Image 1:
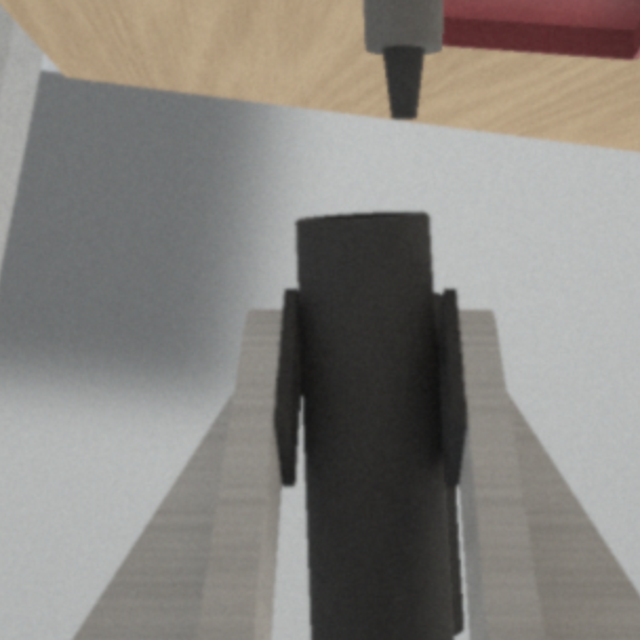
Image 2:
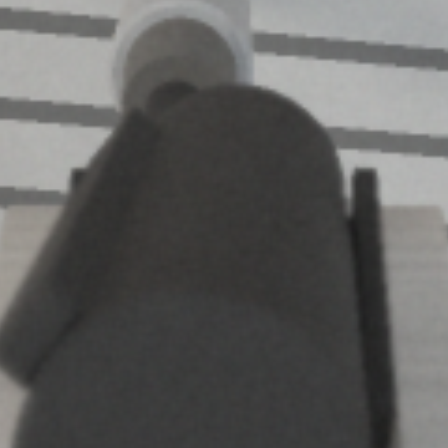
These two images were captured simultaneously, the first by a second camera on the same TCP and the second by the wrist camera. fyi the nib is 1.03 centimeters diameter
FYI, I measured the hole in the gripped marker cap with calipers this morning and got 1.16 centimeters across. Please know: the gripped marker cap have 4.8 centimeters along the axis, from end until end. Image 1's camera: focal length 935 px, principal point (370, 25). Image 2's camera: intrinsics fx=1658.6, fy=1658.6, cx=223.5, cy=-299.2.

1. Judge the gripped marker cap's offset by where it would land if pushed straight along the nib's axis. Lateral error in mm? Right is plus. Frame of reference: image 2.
4.9 mm
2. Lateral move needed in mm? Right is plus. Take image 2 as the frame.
-4.9 mm
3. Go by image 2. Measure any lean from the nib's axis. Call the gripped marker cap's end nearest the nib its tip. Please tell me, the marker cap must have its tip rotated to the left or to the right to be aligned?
To the left.
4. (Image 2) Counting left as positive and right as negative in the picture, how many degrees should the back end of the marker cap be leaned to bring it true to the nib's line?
-3°
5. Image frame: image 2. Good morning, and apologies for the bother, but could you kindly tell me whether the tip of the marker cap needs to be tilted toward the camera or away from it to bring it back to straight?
Toward
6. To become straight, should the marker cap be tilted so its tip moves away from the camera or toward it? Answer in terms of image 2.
It should be tilted so its tip moves toward the camera.
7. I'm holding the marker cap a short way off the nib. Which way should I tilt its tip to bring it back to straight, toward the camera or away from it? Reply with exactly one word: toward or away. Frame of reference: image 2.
toward
